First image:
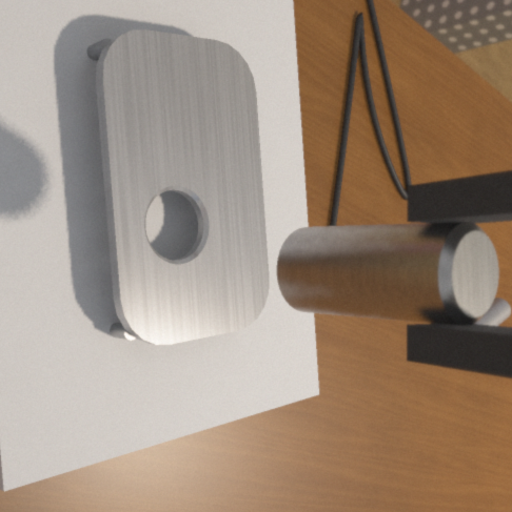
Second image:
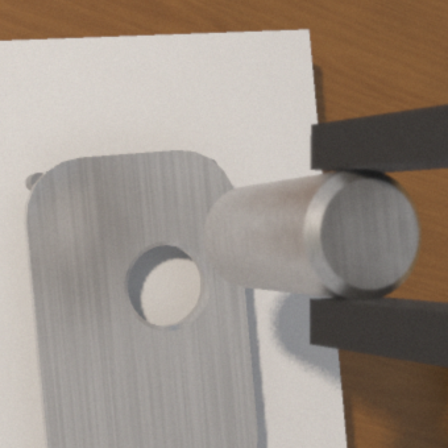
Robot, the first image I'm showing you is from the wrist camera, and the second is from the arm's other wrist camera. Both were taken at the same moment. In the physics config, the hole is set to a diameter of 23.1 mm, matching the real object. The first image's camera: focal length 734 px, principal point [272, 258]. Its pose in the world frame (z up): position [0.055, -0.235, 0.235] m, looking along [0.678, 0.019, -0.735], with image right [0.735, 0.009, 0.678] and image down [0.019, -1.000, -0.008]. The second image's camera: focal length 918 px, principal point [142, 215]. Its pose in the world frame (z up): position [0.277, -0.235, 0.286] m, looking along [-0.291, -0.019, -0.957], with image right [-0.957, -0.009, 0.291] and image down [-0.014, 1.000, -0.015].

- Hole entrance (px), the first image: [177, 225]
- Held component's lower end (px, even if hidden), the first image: [302, 269]
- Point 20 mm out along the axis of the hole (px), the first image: [216, 222]
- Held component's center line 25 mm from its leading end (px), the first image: [375, 271]
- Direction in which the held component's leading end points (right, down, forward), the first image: [-0.68, -0.01, 0.73]
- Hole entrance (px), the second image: [167, 286]
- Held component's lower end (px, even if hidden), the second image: [247, 236]
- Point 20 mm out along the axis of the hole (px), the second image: [192, 290]
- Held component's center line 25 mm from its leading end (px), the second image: [297, 235]
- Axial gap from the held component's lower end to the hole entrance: 56.9 mm
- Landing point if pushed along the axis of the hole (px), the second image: [167, 235]
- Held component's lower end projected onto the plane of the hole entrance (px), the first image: [178, 268]

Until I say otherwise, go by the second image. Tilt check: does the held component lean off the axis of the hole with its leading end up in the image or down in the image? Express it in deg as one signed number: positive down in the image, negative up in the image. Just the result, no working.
+1

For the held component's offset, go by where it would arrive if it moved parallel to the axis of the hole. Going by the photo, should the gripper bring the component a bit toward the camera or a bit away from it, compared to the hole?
A bit away from the camera, 1.7 mm.
